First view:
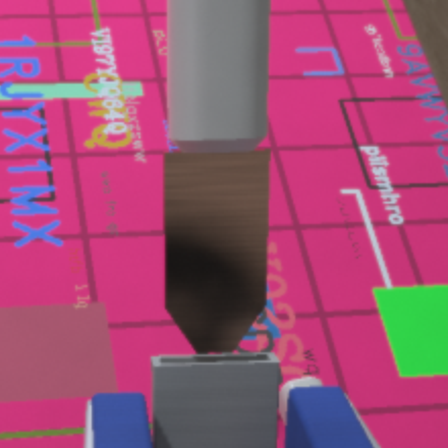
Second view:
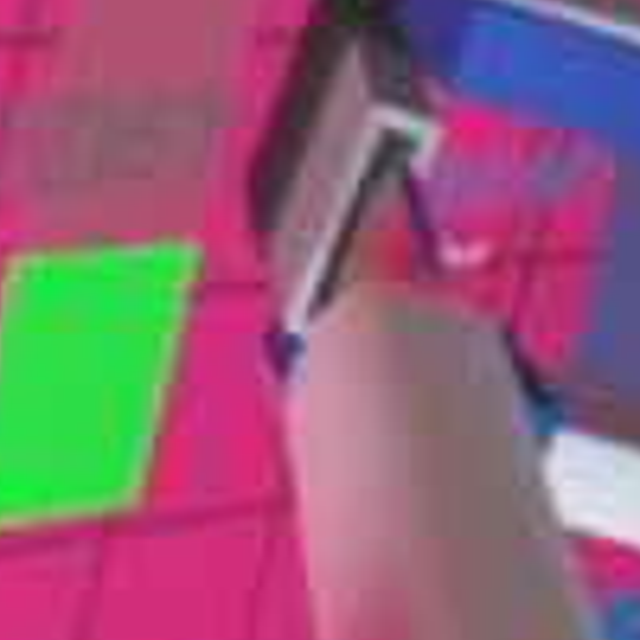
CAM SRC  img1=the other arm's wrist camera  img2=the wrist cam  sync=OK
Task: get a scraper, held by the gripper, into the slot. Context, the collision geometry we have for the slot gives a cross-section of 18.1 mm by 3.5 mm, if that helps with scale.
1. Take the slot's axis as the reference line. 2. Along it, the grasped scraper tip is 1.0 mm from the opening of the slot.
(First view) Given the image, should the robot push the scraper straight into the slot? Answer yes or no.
Yes. It's lined up and straight, so slide it straight in.
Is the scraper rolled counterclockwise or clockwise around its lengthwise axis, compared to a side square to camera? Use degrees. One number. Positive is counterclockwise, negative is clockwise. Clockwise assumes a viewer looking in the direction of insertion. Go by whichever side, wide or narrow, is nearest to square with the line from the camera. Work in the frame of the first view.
+8
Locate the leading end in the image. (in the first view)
(214, 352)
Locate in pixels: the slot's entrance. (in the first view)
(214, 359)
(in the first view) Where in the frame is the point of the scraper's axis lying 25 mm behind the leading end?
(215, 199)
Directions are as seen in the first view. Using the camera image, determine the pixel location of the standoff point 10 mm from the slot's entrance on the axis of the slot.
(215, 299)
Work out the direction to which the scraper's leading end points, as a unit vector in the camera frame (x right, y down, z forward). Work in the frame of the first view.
[0.03, 0.95, 0.31]
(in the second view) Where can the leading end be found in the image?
(359, 232)
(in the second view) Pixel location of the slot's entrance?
(361, 229)
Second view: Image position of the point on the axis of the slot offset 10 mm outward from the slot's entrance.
(372, 270)
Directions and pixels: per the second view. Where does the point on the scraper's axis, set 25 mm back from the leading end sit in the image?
(385, 339)
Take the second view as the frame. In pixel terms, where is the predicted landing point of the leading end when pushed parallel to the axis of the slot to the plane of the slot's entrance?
(358, 228)
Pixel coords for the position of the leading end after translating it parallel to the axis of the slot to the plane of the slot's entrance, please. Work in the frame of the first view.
(214, 358)
